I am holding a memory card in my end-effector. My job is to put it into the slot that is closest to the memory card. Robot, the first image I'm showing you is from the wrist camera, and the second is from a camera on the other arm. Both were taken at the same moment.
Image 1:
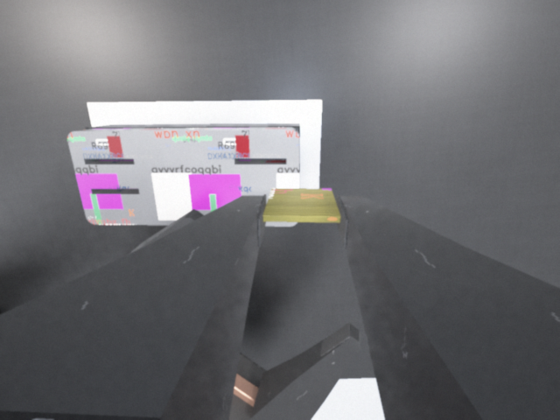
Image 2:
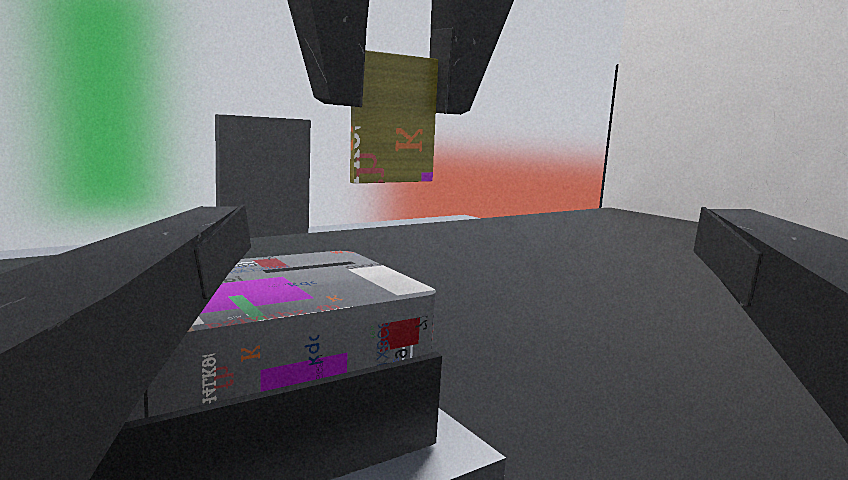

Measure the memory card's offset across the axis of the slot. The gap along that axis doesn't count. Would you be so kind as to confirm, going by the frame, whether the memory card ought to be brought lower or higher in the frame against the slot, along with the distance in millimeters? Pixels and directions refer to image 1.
Higher, 7.4 mm
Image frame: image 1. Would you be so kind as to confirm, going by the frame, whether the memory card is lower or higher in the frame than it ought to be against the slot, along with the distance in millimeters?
Lower, 7.4 mm
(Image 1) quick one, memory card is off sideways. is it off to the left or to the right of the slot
to the right
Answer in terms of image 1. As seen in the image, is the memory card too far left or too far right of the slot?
Too far right
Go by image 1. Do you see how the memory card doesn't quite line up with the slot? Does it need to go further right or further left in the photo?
It needs to go further left.
